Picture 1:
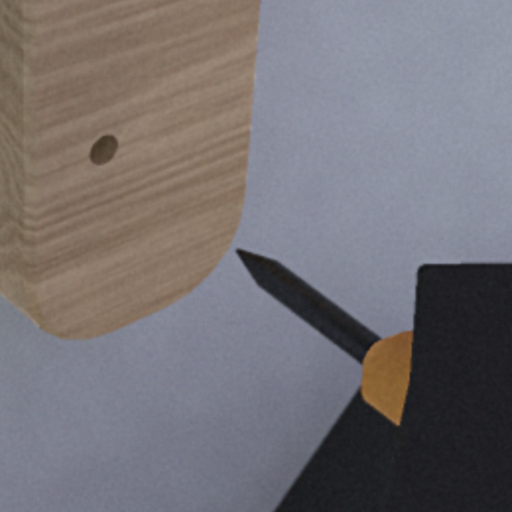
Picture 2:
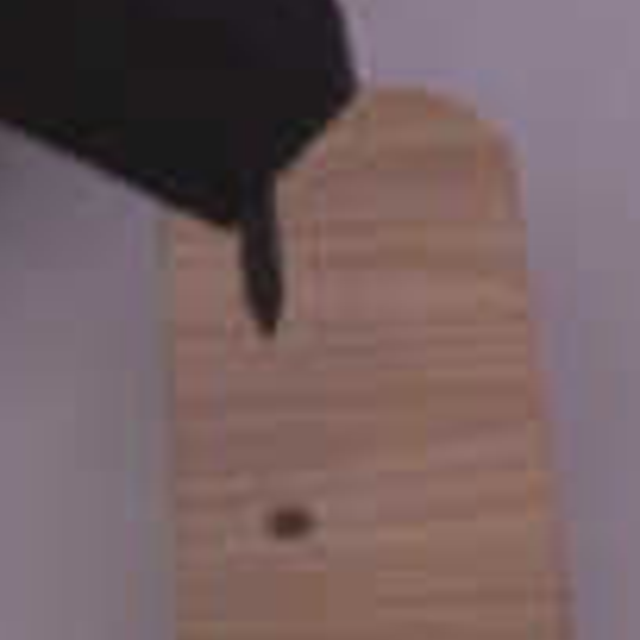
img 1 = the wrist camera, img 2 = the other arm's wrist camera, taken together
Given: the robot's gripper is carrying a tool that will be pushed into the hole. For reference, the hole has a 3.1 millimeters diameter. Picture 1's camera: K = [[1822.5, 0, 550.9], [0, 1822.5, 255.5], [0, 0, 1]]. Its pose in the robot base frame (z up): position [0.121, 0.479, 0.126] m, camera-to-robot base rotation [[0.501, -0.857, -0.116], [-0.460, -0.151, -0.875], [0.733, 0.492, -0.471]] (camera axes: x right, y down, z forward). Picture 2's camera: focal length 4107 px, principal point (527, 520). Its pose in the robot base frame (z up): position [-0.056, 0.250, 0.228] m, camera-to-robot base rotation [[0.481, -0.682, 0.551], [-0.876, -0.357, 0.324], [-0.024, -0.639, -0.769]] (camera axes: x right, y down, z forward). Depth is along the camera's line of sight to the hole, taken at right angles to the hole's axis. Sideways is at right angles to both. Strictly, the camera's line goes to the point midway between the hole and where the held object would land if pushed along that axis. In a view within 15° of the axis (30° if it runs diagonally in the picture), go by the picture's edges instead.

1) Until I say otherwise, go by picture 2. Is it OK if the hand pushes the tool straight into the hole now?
Yes. It's lined up and straight, so push it straight in.

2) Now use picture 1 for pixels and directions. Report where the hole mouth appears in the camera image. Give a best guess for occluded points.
(103, 149)

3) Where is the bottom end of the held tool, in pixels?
(237, 250)

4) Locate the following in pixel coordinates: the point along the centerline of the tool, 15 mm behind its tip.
(356, 339)

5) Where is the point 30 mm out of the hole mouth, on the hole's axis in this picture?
(326, 317)

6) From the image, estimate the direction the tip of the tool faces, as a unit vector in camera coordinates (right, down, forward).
[-0.73, -0.49, 0.47]

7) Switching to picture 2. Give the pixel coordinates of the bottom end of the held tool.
(269, 339)

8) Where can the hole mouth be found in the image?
(288, 523)

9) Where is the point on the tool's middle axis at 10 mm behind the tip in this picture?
(257, 232)

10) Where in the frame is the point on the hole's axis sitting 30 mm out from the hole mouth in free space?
(256, 216)

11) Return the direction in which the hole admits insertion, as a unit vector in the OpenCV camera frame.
[0.02, 0.64, 0.77]

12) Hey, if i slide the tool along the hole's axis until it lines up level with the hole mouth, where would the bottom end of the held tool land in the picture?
(288, 523)

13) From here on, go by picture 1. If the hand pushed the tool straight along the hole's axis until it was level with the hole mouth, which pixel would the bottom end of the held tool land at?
(103, 149)
